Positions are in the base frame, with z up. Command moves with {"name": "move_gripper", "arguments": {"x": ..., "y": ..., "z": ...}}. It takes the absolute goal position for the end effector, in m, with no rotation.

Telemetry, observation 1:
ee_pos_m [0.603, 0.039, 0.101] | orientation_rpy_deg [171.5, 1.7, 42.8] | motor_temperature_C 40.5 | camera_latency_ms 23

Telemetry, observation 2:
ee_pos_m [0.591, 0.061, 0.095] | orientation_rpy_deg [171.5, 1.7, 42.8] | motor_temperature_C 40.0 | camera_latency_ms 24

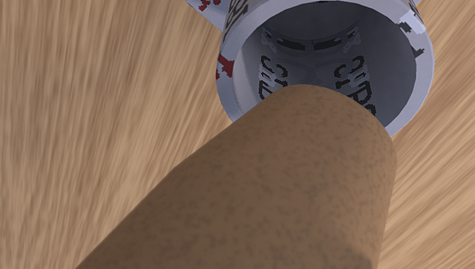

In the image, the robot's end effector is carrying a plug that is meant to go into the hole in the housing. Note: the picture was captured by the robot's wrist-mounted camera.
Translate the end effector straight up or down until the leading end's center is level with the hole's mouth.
{"name": "move_gripper", "arguments": {"x": 0.591, "y": 0.061, "z": 0.083}}

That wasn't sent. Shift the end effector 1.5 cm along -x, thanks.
{"name": "move_gripper", "arguments": {"x": 0.576, "y": 0.061, "z": 0.095}}

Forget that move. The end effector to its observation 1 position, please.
{"name": "move_gripper", "arguments": {"x": 0.603, "y": 0.039, "z": 0.101}}
